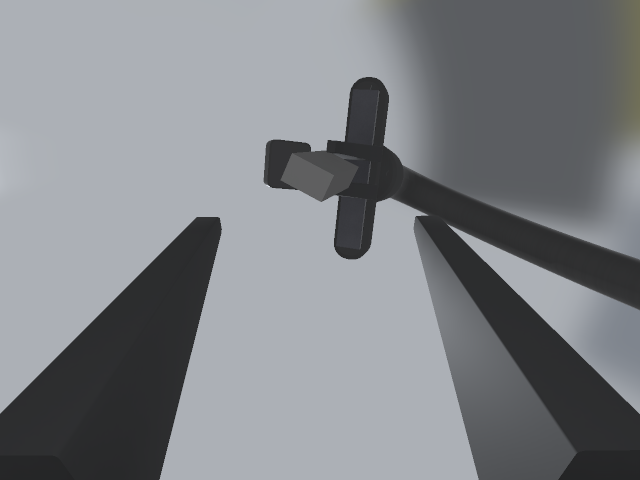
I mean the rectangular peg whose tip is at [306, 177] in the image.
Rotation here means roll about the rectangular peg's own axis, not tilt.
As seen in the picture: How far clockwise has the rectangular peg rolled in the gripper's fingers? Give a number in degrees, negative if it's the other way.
21
